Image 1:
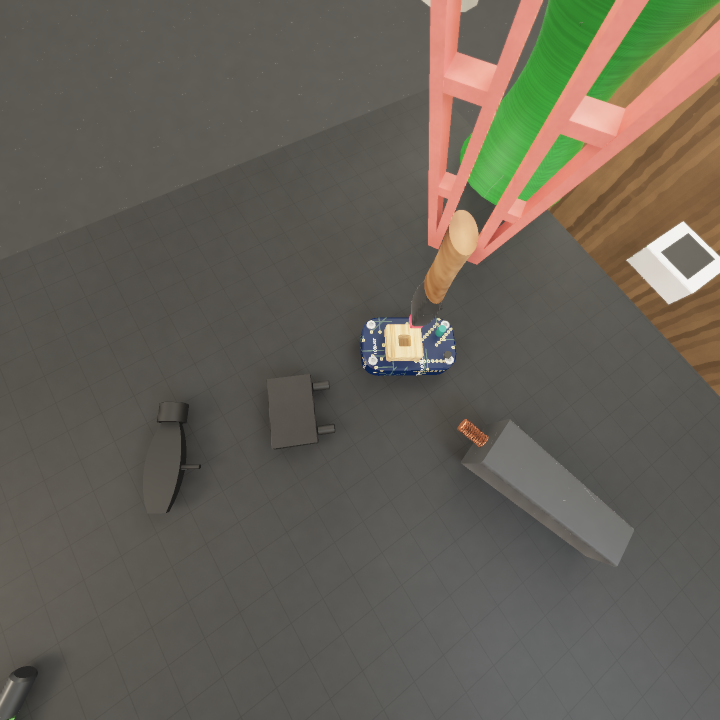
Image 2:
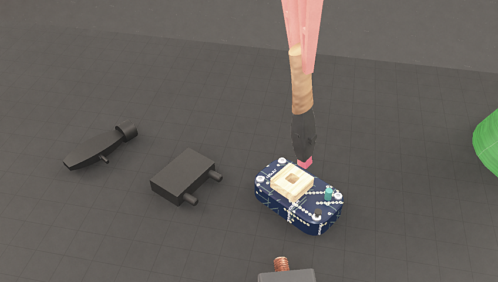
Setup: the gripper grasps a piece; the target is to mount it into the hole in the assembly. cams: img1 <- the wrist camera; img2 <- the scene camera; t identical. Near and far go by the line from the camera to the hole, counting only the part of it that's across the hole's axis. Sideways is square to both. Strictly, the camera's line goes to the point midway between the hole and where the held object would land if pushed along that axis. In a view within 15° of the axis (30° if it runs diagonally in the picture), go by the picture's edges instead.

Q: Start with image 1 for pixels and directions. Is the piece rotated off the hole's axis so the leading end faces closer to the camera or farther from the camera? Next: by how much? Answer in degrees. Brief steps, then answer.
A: Leading end at (415, 322)
50 mm back along its center line: (437, 280)
If it were straight, that would be at (446, 271)
The difference has a component of 11.7 px closer to the camera
At about 2.17 px/mm, that's 11.7 / 2.17 = 5.4 mm
Its top leans asin(5.4 / 50) = 6° that way, so its leading end points farther from the camera
Answer: 6 deg farther
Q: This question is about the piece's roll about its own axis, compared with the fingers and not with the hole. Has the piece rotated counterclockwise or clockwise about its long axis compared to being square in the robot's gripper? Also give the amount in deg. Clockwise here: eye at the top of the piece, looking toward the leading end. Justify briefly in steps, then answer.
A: Across its leading end, its midline runs from (409, 322) to (421, 322)
Square in the fingers, that would run from (409, 320) to (421, 325)
So it's rolled about 26° counterclockwise
Answer: 26 deg counterclockwise
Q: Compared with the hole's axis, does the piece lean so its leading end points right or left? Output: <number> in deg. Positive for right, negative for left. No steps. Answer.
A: 1
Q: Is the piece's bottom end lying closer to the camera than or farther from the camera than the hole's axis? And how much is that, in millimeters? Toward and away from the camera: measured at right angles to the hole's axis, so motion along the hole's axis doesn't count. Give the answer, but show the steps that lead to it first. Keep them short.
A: Image 1: leading end at (415, 322), hole at (404, 340)
Image 2: leading end at (304, 163), hole at (292, 178)
Let g be the gap along the axis, d the offset away from image 1's camera, and s the offset to the right in image 1
s ≈ 0.0 mm
In image 1 it looks 11.1 mm out along the axis: 0.41 g + 0.91 d = 11.1
In image 2 it looks 9.5 mm out along the axis: 0.67 g + 0.28 d - 0.68 s = 9.5
Solving: g = 11.2 mm, d = 7.2 mm
Answer: 7.2 mm farther
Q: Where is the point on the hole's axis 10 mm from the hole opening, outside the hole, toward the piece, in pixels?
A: (408, 333)
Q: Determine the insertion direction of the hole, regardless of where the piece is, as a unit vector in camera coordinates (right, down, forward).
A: [-0.08, 0.30, 0.95]
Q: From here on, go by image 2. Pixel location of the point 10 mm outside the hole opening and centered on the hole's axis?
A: (293, 167)
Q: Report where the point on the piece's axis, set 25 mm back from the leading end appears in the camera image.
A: (303, 133)
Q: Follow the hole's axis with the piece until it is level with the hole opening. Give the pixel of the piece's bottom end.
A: (303, 176)
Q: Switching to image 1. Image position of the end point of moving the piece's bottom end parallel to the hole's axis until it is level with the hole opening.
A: (410, 330)
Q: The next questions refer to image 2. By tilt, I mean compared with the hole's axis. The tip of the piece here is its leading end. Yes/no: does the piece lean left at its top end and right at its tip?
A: yes
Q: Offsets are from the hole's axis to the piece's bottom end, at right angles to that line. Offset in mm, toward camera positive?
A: -2.8 mm
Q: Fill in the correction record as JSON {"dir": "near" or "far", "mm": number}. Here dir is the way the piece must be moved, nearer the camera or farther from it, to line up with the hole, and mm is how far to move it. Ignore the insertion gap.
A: {"dir": "near", "mm": 2.8}
